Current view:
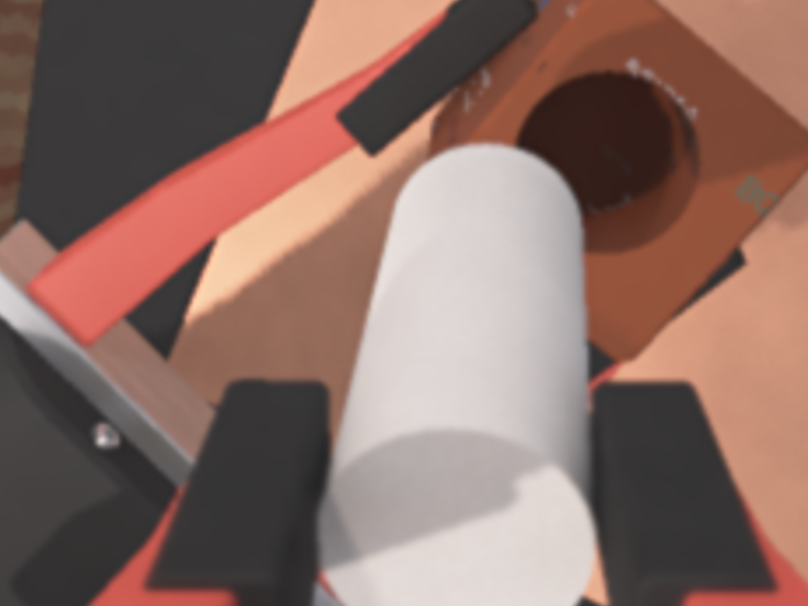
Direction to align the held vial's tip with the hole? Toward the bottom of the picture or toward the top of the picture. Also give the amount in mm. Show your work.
Tip at [487, 229], hole at [606, 164]
Gap along the axis ≈ 24.4 mm
Pushed straight in, it lands at [484, 182]
Its miss has a component of 18.6 px toward the bottom of the picture
Scale that way ≈ 6.86 px/mm
Offset = 18.6 / 6.86 = 2.7 mm
=> 2.7 mm up
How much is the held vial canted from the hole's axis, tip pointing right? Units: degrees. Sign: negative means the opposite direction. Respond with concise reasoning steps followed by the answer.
Tip at [487, 229]
50 mm back along its center line: [464, 455]
If it were straight, that would be at [496, 378]
The difference has a component of 32.2 px left
At about 10.81 px/mm, that's 32.2 / 10.81 = 3.0 mm
Its tail end leans asin(3.0 / 50) = 3° that way, so its tip points right
=> 3
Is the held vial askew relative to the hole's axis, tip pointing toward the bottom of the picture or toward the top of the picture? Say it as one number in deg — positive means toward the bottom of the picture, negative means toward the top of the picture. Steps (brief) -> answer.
Tip at [487, 229]
50 mm back along its center line: [464, 455]
If it were straight, that would be at [496, 378]
The difference has a component of 79.9 px toward the bottom of the picture
At about 9.99 px/mm, that's 79.9 / 9.99 = 8.0 mm
Its tail end leans asin(8.0 / 50) = 9° that way, so its tip points toward the top of the picture
=> -9
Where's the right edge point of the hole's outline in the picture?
[700, 164]
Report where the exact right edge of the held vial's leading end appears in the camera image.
[572, 231]
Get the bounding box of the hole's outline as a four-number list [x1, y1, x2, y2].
[512, 70, 700, 254]
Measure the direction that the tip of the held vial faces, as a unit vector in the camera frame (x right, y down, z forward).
[0.07, -0.44, 0.90]
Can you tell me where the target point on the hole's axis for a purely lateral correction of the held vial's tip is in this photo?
[625, 209]
